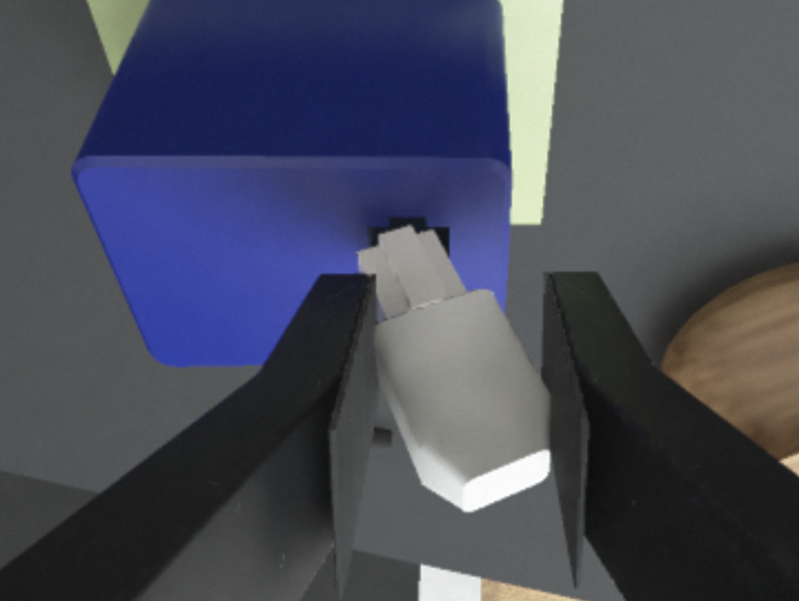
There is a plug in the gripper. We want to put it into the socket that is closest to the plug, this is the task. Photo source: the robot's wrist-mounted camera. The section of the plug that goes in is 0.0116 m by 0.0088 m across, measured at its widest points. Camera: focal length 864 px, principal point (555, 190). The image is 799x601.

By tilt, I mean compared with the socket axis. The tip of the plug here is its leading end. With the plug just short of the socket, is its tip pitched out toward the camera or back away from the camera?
Back away from the camera
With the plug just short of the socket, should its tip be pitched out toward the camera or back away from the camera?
Out toward the camera
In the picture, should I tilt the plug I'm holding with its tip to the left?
No
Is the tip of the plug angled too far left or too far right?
Too far left
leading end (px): (396, 254)
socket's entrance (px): (409, 243)
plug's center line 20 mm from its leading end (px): (445, 355)
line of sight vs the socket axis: 49°
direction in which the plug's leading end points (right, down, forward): [-0.45, -0.63, 0.63]
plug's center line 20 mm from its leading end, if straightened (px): (388, 369)
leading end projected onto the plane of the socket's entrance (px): (397, 243)
